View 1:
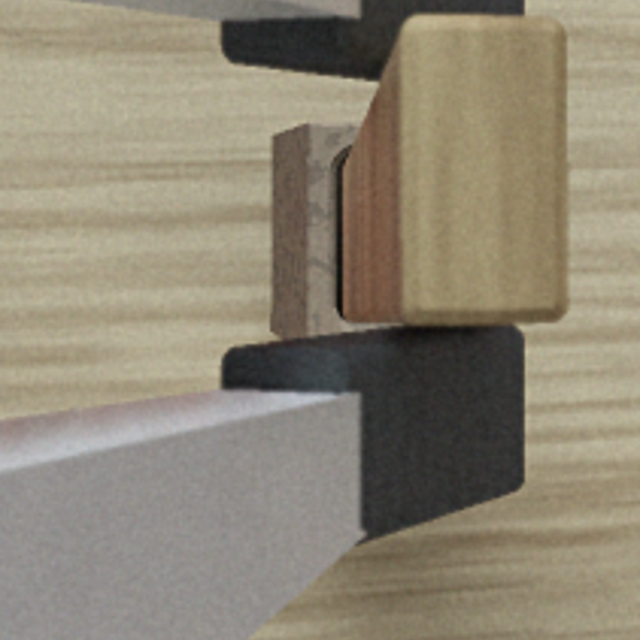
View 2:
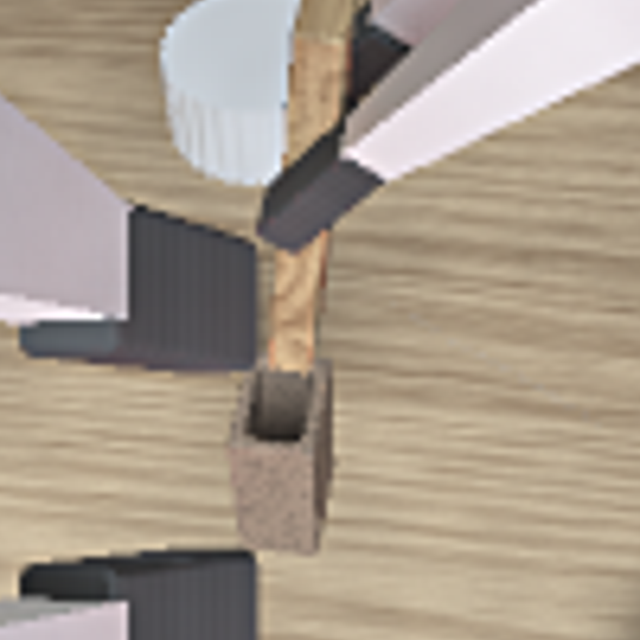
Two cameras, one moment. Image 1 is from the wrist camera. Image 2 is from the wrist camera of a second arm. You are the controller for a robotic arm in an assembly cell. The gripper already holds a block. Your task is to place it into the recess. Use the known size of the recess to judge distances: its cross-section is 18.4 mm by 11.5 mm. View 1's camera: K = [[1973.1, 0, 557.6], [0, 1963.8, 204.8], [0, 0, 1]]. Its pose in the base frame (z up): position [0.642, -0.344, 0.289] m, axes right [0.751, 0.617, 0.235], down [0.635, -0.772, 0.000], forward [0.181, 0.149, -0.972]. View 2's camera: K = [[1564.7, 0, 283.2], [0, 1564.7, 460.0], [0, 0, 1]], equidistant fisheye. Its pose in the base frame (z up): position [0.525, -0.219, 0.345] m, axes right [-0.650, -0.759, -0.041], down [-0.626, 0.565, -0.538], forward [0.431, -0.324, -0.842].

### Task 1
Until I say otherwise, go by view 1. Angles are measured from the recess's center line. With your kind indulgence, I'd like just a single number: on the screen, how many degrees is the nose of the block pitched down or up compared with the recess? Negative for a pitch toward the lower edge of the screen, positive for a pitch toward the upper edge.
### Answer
-3°
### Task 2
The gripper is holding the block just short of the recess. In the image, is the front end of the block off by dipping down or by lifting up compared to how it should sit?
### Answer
down
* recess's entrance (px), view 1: [392, 239]
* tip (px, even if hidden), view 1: [385, 242]
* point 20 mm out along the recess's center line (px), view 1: [425, 242]
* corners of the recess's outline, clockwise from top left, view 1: [336, 149], [447, 150], [447, 327], [336, 328]
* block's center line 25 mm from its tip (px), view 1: [402, 230]
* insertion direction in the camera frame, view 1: [-0.23, 0.00, 0.97]
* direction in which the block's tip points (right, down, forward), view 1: [-0.14, 0.06, 0.99]
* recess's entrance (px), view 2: [280, 400]
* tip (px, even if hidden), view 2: [295, 340]
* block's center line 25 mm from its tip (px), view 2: [302, 263]
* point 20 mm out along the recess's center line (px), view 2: [275, 340]
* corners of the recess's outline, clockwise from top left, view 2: [260, 360], [315, 367], [300, 442], [243, 435]
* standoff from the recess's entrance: 21.0 mm
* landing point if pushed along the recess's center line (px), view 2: [298, 403]
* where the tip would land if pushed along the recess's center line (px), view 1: [354, 238]
